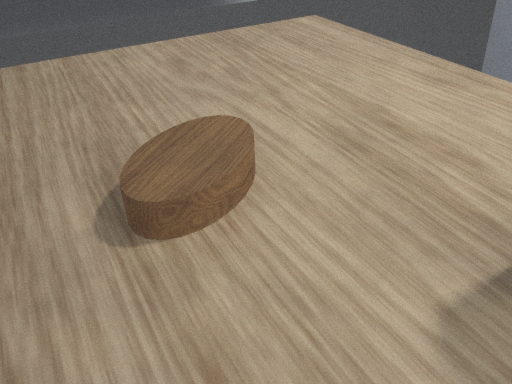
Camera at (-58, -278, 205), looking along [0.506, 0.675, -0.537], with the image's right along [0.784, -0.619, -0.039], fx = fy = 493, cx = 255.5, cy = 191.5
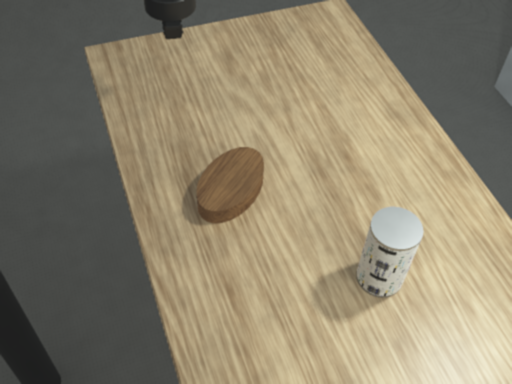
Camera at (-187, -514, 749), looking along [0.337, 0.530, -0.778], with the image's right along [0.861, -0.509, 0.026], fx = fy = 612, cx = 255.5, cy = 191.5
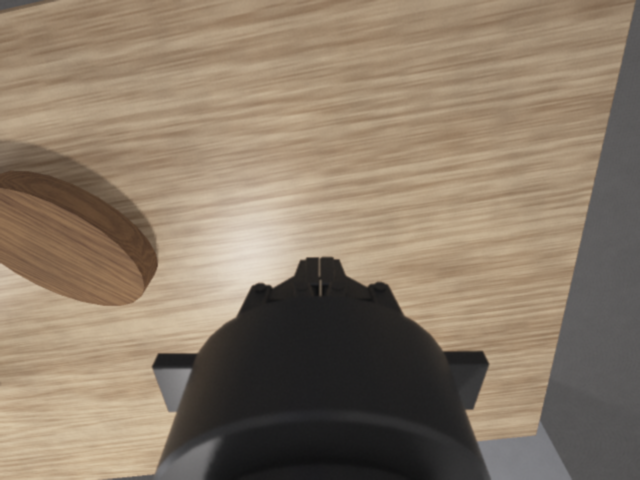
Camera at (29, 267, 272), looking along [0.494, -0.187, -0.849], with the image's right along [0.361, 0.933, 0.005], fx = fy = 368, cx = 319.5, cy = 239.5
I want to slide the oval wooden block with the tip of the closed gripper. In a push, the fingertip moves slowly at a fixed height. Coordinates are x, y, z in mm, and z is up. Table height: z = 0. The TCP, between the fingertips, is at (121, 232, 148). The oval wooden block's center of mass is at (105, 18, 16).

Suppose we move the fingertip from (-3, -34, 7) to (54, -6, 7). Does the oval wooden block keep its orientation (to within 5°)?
Yes
